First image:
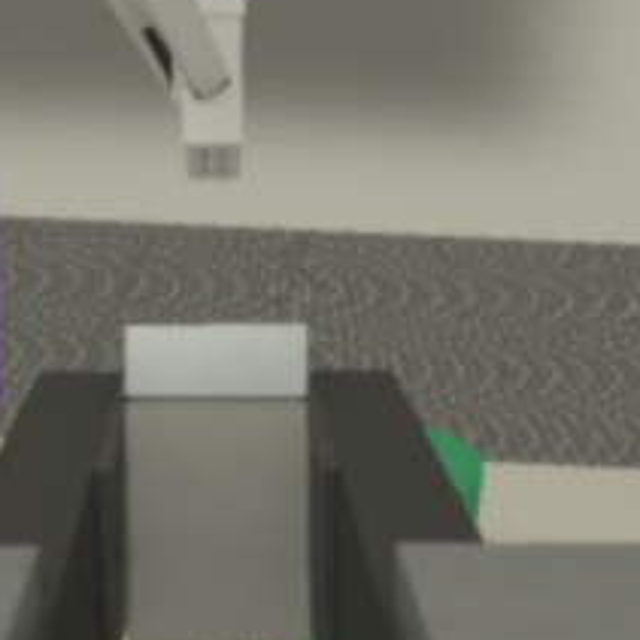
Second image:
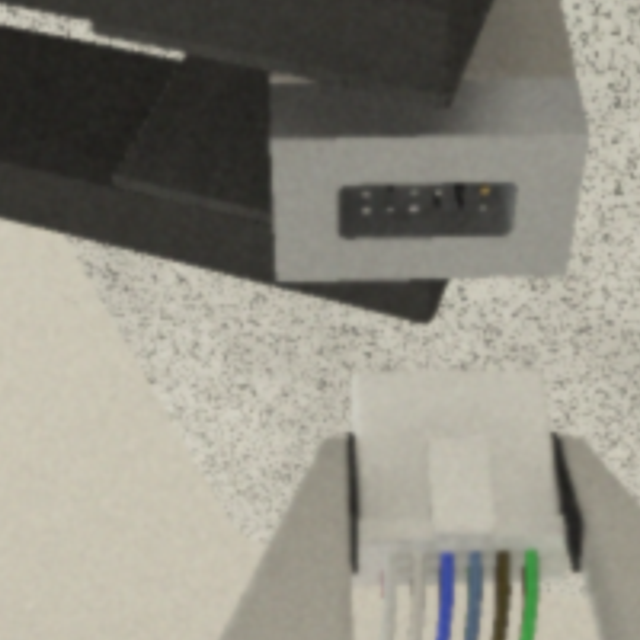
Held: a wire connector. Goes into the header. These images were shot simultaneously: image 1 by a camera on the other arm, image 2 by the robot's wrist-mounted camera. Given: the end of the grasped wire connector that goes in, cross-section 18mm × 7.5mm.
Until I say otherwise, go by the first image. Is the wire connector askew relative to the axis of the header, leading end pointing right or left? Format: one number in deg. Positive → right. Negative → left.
0
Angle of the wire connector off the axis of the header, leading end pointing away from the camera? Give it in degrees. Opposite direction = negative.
0
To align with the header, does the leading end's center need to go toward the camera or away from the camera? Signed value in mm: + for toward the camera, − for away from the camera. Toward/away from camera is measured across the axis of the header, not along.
0.1
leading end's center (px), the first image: x=213, y=163
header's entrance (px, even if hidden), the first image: x=215, y=340
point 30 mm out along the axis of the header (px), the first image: x=214, y=119
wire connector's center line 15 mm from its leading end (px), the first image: x=212, y=53
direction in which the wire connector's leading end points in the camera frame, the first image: [0.01, 1.00, -0.04]
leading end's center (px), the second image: x=445, y=392
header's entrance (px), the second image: x=426, y=211
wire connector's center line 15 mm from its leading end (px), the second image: x=457, y=525
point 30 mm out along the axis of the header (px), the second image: x=449, y=445
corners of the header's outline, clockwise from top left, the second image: x=337, y=185, x=518, y=182, x=512, y=236, x=337, y=239
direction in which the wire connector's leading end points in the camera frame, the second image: [0.00, -0.79, 0.61]
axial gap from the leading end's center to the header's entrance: 24.0 mm
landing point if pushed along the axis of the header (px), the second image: x=428, y=209
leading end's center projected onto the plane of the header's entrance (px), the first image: x=214, y=340
